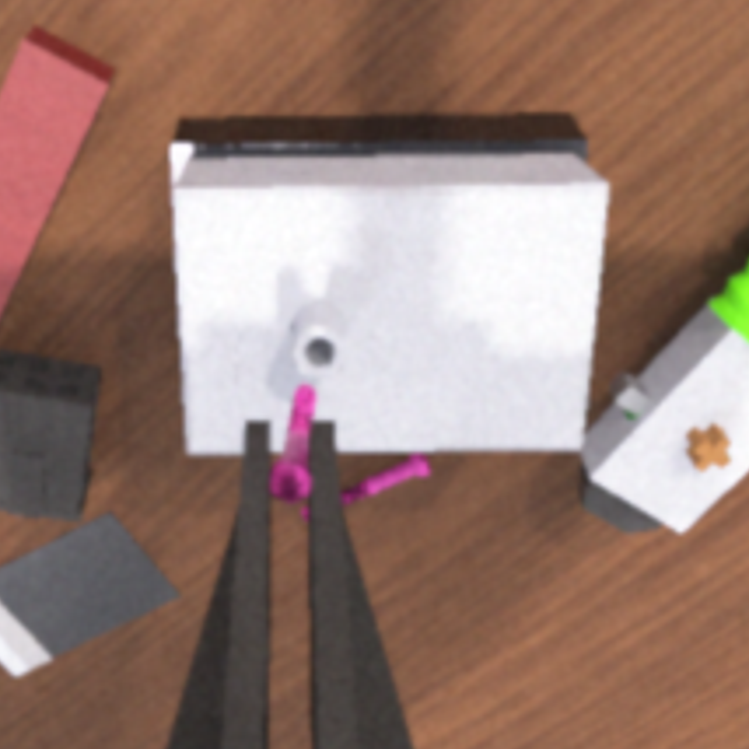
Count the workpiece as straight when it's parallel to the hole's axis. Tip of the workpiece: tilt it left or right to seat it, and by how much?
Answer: Left by 5°

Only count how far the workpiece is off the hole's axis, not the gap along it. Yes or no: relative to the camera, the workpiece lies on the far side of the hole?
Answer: Yes

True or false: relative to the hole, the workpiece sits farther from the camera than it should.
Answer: True

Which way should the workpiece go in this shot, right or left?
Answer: It should go right.

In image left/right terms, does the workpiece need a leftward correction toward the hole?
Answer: No

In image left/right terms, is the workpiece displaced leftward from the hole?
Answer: Yes
